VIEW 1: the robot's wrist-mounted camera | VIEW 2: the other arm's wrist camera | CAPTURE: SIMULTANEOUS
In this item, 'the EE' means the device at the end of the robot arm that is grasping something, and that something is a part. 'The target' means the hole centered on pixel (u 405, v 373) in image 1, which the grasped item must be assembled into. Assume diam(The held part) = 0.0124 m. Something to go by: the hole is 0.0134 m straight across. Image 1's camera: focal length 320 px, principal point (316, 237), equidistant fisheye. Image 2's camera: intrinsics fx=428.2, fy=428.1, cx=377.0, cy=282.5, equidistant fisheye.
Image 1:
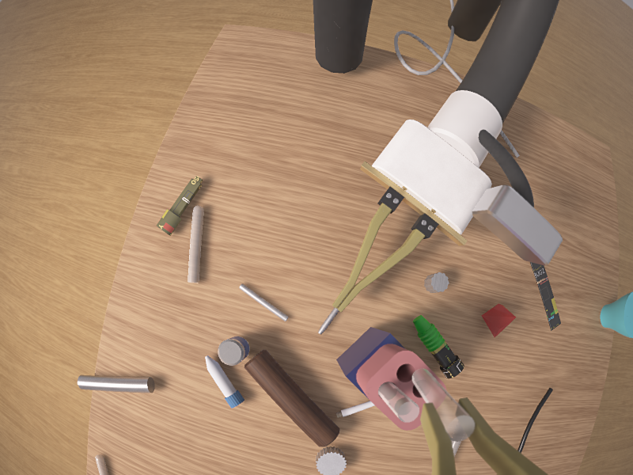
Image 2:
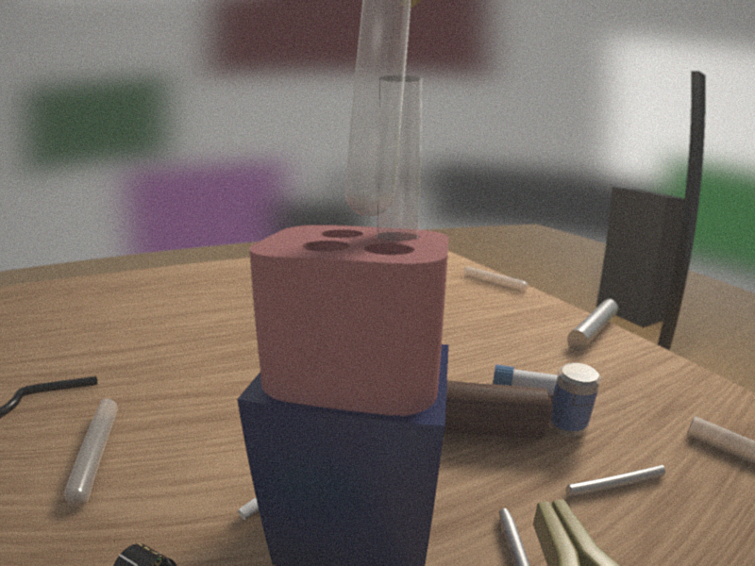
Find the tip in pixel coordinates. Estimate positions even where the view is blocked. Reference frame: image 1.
(419, 375)
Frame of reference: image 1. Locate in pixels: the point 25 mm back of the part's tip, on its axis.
(428, 386)
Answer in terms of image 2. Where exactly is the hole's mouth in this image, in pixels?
(389, 248)
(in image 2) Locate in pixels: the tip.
(367, 215)
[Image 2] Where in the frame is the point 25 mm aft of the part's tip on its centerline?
(376, 116)
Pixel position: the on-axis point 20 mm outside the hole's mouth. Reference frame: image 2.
(390, 172)
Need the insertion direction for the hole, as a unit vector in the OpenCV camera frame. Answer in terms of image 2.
[-0.01, 0.95, 0.30]
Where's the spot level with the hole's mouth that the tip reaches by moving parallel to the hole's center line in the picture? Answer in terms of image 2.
(367, 251)
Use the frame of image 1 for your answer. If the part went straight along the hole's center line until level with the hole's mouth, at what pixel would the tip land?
(415, 372)
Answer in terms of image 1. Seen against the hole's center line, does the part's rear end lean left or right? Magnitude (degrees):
8° left
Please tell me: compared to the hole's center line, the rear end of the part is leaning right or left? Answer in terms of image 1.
left
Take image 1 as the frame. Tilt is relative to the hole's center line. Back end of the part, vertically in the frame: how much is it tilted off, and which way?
4°, down
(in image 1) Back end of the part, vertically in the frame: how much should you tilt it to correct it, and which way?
4°, up
